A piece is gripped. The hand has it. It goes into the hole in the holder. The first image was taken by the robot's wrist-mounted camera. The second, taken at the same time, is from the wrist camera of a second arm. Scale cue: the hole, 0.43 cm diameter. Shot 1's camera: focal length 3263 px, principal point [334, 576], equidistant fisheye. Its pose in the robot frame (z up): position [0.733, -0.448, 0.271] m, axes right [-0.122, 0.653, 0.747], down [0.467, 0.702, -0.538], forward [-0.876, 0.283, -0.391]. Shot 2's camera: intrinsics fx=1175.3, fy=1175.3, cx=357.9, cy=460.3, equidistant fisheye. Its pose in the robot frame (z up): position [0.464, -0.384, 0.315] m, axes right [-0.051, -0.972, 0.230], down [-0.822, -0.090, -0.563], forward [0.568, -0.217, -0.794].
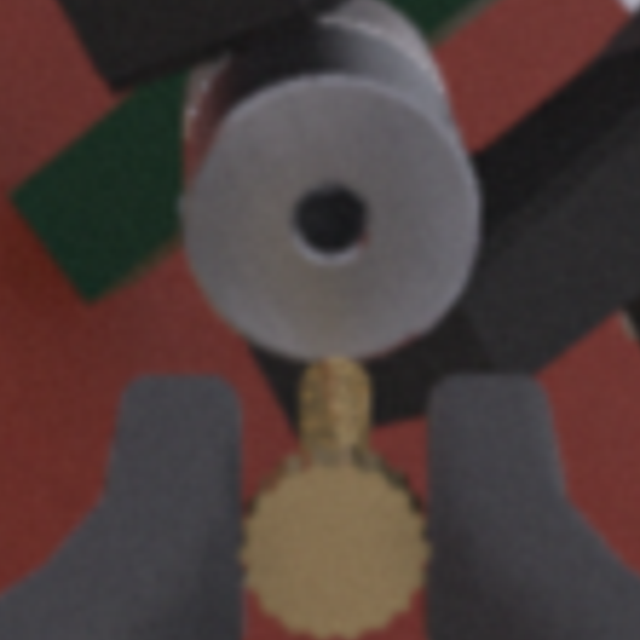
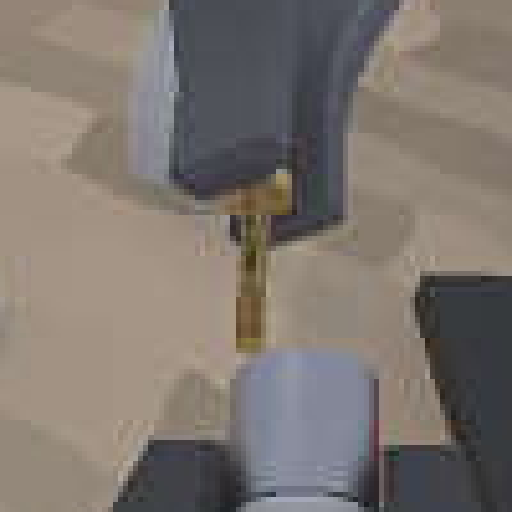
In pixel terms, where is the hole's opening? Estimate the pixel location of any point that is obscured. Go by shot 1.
[331, 222]
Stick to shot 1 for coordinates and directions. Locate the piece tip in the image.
[334, 388]
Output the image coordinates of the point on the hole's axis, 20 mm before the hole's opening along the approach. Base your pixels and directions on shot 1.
[345, 312]
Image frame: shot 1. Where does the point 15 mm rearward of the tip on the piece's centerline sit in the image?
[334, 474]
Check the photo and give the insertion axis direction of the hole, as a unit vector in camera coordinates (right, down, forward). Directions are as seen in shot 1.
[-0.04, -0.34, 0.94]
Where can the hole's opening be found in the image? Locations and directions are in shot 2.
[304, 379]
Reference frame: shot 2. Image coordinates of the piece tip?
[249, 347]
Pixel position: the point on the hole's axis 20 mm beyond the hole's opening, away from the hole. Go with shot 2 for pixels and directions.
[307, 242]
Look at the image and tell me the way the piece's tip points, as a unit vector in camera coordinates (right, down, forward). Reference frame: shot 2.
[0.00, 0.90, -0.43]
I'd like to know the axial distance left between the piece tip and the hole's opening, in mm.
6.6
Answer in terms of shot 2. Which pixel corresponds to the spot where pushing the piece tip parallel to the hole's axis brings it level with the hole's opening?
[247, 394]
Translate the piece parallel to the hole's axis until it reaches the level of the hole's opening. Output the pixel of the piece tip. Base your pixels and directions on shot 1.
[330, 356]
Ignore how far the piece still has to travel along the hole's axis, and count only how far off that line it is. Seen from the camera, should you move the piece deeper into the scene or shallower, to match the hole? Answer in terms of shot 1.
Shallower
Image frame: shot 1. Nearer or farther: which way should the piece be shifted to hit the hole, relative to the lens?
Nearer
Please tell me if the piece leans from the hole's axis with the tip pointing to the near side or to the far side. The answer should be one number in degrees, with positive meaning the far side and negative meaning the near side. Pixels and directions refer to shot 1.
-1
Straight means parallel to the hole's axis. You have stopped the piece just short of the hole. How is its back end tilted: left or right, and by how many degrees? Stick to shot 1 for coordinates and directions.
Left, 2°
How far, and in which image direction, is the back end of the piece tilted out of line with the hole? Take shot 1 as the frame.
2° to the left
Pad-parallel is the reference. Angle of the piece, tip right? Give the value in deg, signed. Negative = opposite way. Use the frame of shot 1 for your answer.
0
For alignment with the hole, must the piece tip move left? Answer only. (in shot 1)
no
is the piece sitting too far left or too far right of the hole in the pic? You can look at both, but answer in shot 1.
too far left
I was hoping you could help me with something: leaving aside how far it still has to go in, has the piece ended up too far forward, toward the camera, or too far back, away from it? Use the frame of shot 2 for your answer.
back
